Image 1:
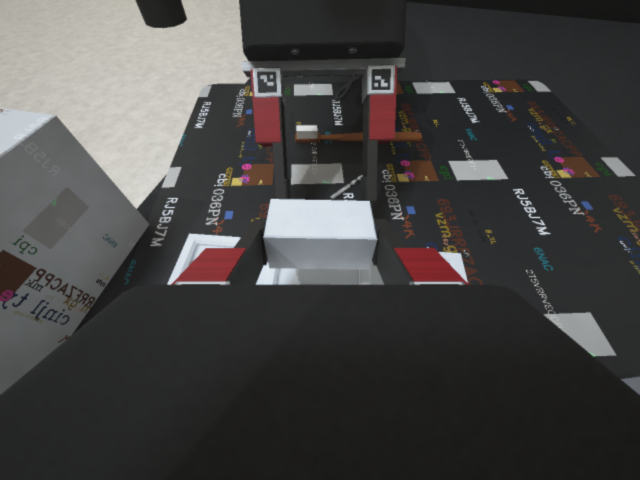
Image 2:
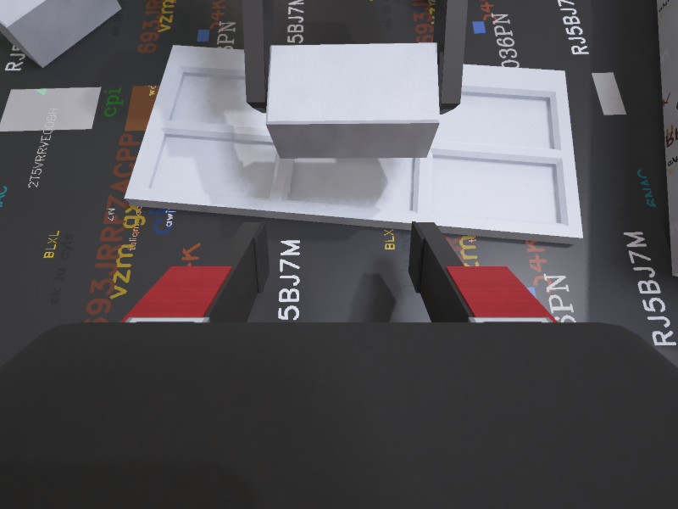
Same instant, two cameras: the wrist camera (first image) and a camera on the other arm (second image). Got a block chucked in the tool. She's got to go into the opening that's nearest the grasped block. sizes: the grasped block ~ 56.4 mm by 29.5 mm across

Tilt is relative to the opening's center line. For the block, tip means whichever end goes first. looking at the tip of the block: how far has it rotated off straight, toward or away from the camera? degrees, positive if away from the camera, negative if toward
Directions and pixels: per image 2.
+8°

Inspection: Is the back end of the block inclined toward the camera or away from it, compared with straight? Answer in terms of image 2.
The back end is inclined 8° toward the camera.

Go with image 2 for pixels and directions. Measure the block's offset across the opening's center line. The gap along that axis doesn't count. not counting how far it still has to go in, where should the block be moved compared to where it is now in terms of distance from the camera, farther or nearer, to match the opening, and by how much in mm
nearer, 3.2 mm

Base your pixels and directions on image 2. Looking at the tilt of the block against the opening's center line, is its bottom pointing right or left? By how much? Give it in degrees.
right, 1°

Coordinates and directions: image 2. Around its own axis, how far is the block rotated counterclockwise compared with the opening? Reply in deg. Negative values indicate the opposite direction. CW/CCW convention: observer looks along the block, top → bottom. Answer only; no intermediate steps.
5

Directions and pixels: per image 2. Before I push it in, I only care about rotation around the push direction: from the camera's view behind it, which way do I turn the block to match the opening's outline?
Clockwise

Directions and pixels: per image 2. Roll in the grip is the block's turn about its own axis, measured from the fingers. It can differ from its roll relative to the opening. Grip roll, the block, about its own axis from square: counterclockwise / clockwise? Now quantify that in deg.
0°
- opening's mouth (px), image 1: [318, 269]
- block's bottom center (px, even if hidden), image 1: [319, 249]
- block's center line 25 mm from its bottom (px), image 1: [320, 219]
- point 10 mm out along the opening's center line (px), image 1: [318, 262]
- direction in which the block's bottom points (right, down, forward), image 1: [-0.03, 0.67, 0.74]
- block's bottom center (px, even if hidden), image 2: [353, 124]
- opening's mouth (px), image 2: [352, 173]
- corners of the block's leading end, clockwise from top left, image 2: [285, 93], [422, 91], [424, 156], [282, 157]
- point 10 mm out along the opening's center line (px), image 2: [352, 161]
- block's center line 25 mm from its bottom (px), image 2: [352, 85]
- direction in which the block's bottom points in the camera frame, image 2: [0.04, 0.21, 0.98]
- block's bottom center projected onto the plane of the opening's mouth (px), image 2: [352, 167]
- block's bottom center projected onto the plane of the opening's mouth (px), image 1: [319, 273]

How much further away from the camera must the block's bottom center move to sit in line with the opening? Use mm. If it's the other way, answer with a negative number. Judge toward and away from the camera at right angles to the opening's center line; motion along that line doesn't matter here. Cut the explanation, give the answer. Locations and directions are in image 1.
3.2

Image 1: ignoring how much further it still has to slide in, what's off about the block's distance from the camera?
it's too close
